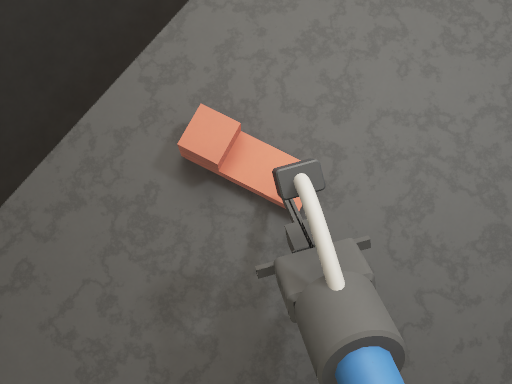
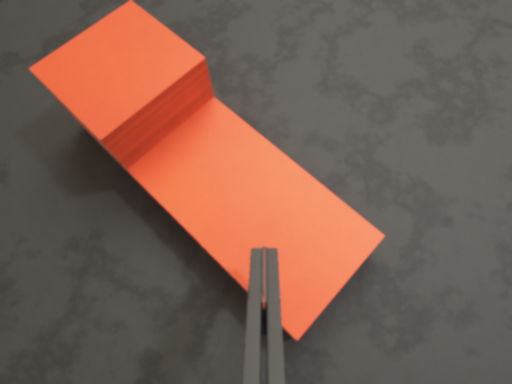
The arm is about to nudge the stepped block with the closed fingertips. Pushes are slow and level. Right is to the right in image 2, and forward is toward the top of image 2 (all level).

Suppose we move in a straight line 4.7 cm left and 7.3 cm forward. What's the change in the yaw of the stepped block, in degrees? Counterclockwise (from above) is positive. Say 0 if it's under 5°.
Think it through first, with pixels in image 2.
The push goes from (264, 261) to (153, 89).
In image 2, it goes mostly up.
The center of mass is at (186, 145). Projected to the push's height, it's at (176, 122).
The push's line passes through the center of mass.
Pushing up, through the center of mass, slides it with almost no turn.
Answer: 0

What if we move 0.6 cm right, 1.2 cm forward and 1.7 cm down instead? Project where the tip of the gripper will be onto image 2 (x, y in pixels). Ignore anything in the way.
(278, 237)

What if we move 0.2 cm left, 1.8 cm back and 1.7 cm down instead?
(260, 316)

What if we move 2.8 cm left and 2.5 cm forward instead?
(189, 193)

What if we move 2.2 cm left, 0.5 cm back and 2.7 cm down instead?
(210, 284)

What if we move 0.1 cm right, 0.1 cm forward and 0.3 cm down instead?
(266, 258)
